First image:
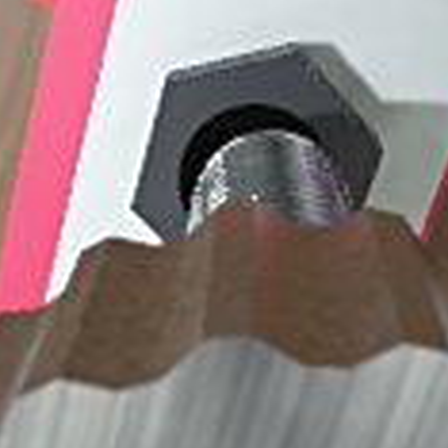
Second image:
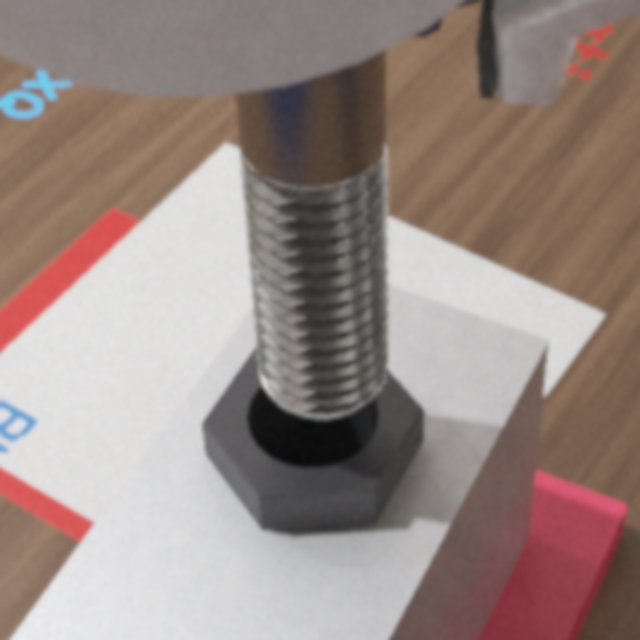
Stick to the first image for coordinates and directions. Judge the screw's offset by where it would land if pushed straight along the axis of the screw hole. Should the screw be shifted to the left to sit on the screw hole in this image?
Yes
